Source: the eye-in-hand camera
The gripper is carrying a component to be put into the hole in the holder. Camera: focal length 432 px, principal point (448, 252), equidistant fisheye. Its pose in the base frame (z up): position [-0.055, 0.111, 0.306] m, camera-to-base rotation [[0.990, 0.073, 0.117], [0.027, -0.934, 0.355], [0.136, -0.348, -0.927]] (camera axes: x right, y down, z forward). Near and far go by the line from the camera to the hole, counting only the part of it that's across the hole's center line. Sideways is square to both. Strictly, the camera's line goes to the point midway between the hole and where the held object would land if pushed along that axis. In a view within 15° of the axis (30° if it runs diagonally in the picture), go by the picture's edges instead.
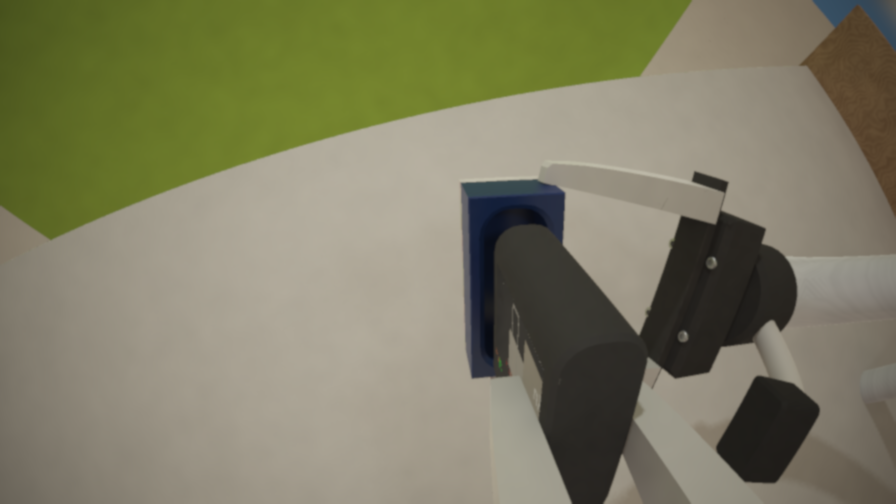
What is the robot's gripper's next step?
Move the component 1 mm toward the viewer. Then push it straight in.

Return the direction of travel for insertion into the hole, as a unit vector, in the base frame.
[0.00, 0.67, -0.74]

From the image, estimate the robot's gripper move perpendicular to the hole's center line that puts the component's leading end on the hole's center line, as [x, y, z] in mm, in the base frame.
[-0.5, 0.4, 0.4]

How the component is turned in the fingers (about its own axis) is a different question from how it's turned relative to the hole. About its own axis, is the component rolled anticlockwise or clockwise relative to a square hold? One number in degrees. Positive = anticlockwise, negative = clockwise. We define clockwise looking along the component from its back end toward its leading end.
0.0

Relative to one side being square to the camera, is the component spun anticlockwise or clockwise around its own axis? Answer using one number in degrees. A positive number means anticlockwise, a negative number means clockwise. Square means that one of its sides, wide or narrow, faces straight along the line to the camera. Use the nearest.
-23.5

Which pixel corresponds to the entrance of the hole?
(516, 294)

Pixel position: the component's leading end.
(523, 308)

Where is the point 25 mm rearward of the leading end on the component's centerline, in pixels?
(546, 358)

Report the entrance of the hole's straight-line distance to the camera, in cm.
13.2 cm

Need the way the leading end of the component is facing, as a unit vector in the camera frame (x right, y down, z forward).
[-0.07, -0.37, 0.93]

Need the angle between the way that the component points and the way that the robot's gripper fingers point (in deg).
0.0

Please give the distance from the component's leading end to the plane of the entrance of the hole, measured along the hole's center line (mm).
8

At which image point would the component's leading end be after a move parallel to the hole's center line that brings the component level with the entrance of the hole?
(517, 296)

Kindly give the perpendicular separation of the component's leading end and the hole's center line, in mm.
1
